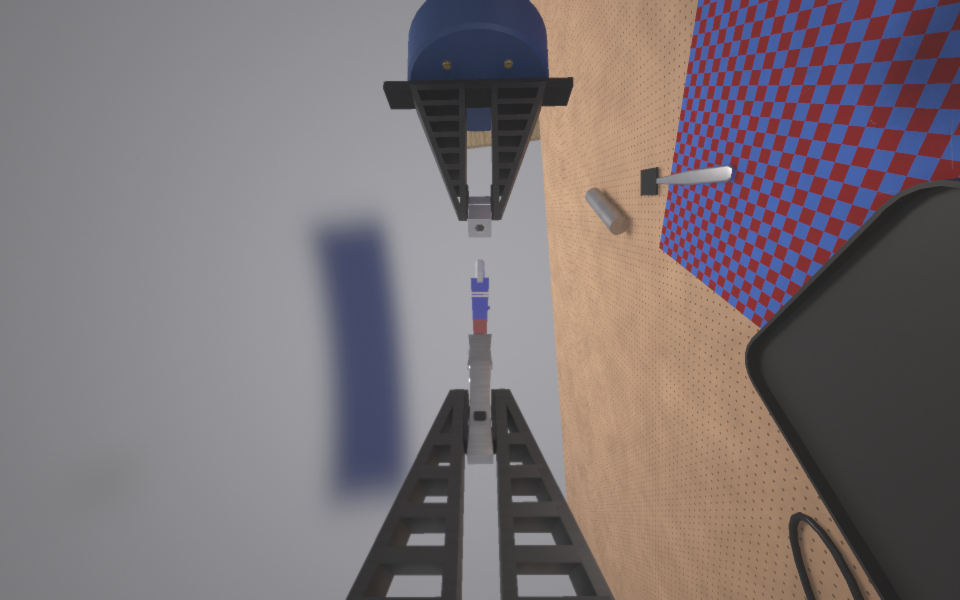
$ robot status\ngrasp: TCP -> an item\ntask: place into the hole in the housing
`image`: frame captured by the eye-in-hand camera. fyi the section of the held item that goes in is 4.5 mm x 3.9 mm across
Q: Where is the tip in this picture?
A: (479, 262)
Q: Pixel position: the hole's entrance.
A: (479, 228)
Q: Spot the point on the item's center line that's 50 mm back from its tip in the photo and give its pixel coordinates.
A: (480, 346)
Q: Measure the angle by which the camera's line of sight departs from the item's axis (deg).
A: 40°
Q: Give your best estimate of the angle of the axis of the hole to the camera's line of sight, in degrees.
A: 34°
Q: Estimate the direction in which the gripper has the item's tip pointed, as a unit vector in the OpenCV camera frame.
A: [0.00, -0.72, 0.70]
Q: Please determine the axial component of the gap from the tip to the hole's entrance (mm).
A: 28.3 mm
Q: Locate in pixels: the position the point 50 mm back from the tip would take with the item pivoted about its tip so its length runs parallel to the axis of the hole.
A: (480, 346)
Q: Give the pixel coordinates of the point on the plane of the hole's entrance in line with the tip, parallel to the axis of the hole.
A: (479, 228)
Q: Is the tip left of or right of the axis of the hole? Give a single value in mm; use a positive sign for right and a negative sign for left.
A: 0.0
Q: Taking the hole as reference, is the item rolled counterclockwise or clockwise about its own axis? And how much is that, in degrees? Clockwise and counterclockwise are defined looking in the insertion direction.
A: Unclear from this view: probably between 16° clockwise and 17° counterclockwise. I'd look again from closer, or from another side.
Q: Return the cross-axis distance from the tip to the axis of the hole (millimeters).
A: 0.0 mm
